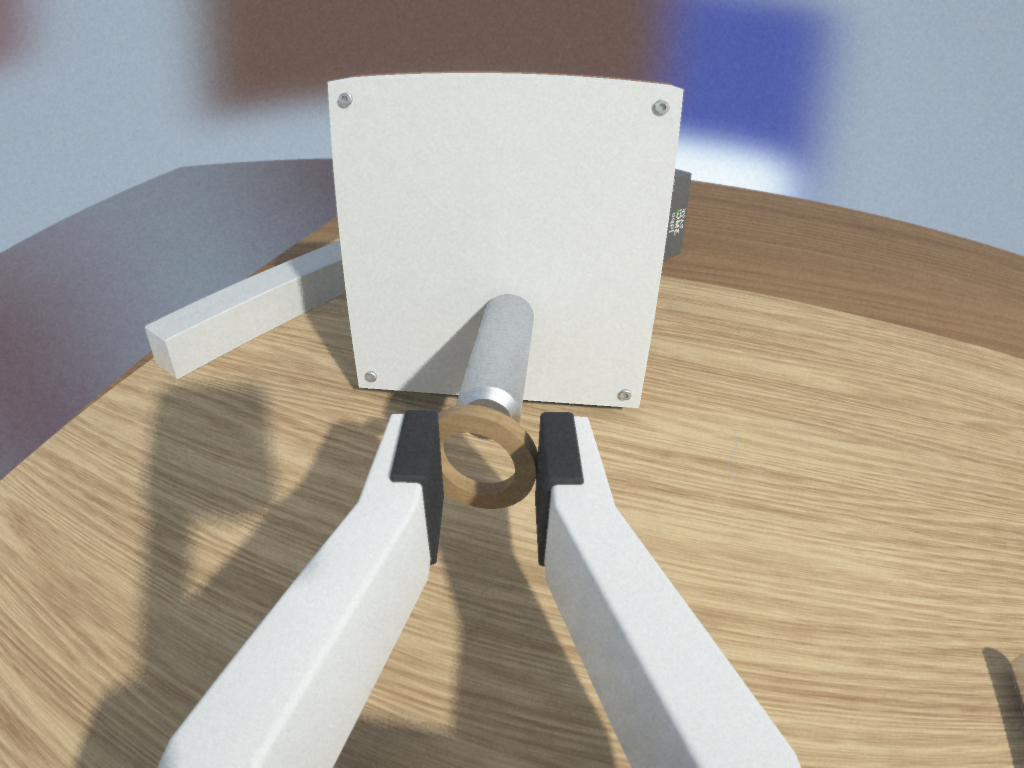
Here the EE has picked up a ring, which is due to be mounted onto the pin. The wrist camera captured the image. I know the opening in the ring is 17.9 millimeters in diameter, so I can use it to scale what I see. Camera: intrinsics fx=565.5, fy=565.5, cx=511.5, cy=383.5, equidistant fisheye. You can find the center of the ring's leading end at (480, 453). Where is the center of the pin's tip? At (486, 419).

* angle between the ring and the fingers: 14°
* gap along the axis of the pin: 7.4 mm
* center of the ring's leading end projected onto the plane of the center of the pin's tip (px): (485, 433)

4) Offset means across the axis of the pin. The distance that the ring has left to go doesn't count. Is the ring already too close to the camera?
No

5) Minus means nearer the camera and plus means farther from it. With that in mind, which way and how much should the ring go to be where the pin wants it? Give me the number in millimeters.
-4.2 mm

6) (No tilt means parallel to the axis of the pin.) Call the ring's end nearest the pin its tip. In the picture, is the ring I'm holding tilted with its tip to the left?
No

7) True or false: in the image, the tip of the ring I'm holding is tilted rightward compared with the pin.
True
